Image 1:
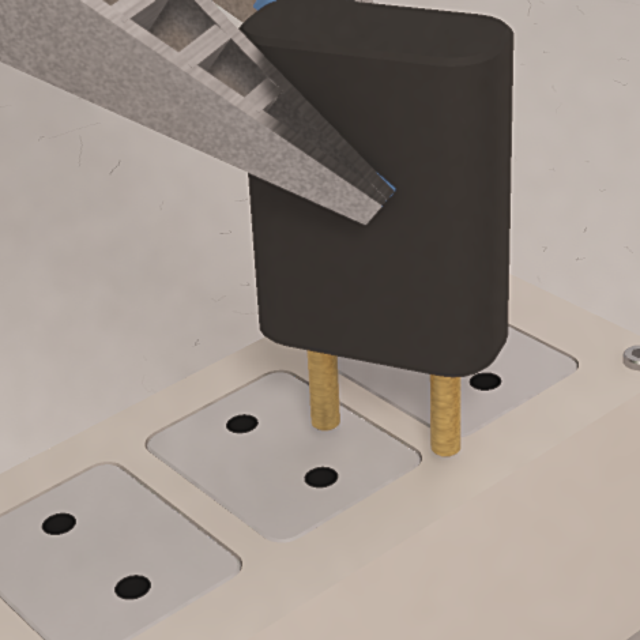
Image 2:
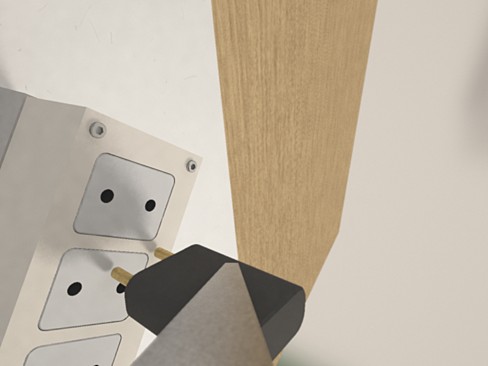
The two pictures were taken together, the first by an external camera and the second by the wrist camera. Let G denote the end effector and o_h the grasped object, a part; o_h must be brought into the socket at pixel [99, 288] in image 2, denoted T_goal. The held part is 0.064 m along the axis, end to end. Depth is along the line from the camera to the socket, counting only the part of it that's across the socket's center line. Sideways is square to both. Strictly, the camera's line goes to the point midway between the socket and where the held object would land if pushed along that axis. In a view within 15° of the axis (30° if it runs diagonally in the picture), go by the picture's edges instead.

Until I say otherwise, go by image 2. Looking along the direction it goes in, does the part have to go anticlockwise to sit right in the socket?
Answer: No
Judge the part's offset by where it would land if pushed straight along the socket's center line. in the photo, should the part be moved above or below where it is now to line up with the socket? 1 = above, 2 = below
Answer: 2
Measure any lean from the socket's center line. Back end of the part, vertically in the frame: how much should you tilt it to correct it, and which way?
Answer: 3°, down
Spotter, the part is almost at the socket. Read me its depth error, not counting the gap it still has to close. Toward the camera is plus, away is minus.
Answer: -4.6 mm
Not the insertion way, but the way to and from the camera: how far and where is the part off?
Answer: 4.6 mm too far from the camera
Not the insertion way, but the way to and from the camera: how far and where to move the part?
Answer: 4.6 mm closer to the camera
